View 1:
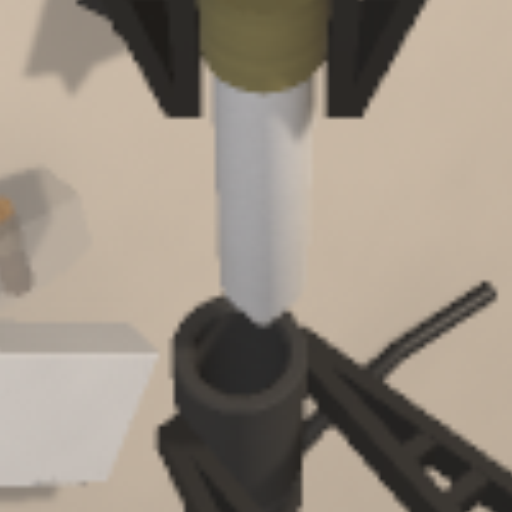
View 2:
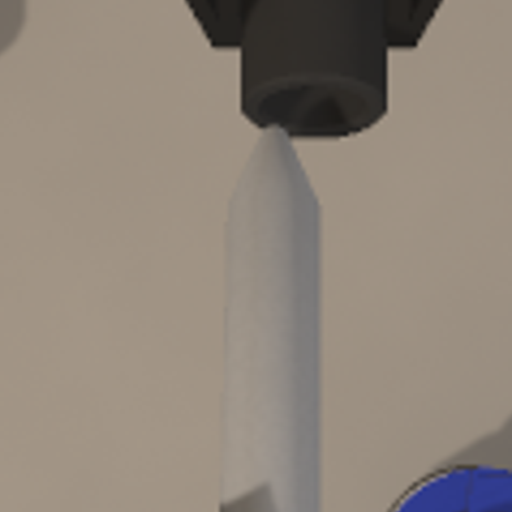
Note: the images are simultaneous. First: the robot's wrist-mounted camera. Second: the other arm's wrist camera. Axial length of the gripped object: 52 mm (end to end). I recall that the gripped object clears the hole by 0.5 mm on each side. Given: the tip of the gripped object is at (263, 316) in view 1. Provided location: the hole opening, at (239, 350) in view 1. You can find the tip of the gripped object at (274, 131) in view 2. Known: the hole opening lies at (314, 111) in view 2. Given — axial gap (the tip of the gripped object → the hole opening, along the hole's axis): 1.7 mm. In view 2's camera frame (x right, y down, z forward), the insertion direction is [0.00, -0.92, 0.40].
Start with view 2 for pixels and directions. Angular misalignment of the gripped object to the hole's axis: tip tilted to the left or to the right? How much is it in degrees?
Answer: 0°

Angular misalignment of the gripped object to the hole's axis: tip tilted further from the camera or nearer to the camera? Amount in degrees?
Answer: 0°
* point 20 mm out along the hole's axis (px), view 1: (236, 240)
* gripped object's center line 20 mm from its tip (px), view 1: (263, 202)
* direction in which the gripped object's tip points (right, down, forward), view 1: [0.00, 0.51, 0.86]
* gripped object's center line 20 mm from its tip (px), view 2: (272, 337)
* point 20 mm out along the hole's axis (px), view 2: (314, 316)
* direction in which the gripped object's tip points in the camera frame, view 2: [0.00, -0.92, 0.40]
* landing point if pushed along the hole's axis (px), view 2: (274, 114)
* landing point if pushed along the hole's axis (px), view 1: (263, 324)
